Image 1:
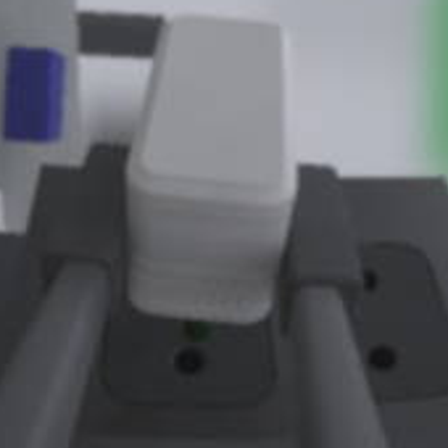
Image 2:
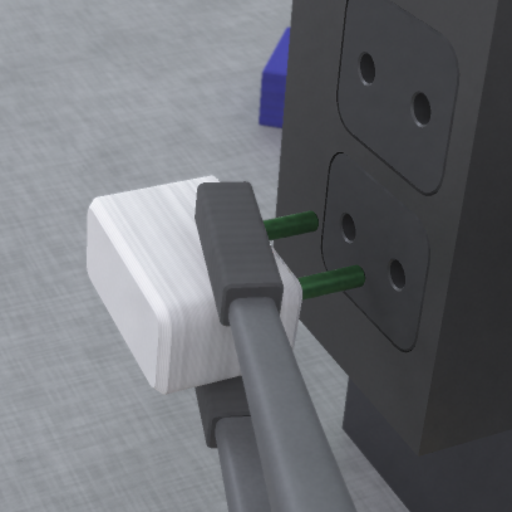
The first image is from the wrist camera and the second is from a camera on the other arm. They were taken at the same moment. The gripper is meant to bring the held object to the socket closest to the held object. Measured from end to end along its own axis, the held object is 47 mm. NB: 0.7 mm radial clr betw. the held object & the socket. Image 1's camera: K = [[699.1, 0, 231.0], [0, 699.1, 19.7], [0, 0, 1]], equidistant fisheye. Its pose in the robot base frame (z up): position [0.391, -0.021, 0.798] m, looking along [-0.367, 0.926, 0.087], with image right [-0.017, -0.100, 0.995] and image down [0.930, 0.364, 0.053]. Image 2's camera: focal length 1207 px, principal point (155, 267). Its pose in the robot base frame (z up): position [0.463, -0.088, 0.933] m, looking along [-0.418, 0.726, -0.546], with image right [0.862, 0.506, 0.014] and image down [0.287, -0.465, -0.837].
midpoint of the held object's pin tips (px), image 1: (200, 290)
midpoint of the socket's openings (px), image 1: (188, 318)
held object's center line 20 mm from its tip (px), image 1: (207, 217)
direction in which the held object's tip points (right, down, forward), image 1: [-0.09, 0.85, 0.52]
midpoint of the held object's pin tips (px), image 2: (337, 247)
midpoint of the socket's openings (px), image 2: (371, 250)
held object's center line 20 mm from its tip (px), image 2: (247, 266)
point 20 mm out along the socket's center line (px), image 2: (283, 270)
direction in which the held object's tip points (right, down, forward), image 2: [0.92, -0.20, 0.33]
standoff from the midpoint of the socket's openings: 7.3 mm
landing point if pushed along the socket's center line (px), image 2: (369, 240)
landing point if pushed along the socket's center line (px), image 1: (197, 313)

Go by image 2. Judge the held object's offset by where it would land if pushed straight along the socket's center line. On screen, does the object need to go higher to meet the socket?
No

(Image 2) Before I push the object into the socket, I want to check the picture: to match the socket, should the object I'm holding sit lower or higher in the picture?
lower

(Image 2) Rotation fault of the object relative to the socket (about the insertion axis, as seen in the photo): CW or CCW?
CW

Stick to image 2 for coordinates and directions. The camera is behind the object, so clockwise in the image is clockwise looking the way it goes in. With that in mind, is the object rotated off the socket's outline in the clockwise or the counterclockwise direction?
It's rotated off in the clockwise direction.

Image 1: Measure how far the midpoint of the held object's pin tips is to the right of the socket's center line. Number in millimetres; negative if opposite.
1.7

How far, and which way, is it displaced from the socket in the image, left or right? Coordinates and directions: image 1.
1.7 mm right
